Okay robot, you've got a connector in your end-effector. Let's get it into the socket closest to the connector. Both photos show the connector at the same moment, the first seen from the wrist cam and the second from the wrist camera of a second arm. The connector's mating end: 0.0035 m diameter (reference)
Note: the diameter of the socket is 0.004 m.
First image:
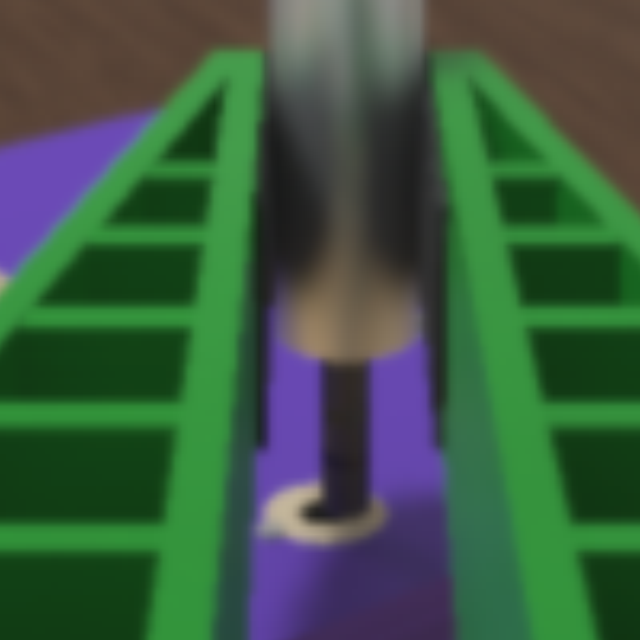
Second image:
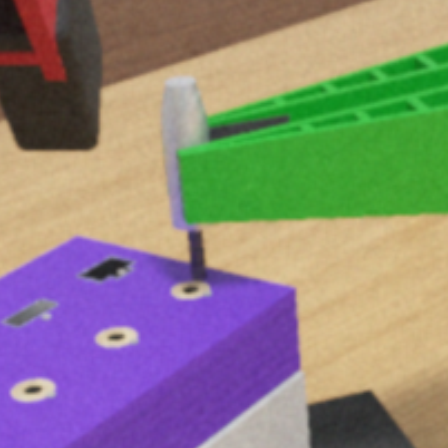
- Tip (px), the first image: [345, 513]
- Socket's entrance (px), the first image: [325, 513]
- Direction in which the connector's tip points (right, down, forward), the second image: [0.06, 0.87, 0.48]
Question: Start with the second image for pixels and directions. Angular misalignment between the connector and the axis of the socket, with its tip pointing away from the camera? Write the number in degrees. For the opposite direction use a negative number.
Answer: 0
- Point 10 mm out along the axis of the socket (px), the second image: [186, 249]
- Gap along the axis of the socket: 1.4 mm
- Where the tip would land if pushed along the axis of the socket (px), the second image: [200, 285]
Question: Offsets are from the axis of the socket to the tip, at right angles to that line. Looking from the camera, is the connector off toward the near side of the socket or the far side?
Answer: Far side
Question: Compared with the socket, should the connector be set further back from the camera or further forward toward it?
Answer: Further forward
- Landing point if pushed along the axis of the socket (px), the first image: [345, 531]
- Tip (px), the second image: [199, 280]
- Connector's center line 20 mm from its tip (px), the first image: [346, 248]
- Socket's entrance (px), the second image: [190, 290]
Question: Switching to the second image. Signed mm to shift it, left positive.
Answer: 2.3 mm
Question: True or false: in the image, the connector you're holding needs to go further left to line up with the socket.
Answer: True
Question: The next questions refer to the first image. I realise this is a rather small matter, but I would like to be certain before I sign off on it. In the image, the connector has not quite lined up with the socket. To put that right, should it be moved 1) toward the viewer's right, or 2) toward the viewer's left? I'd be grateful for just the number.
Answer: 2
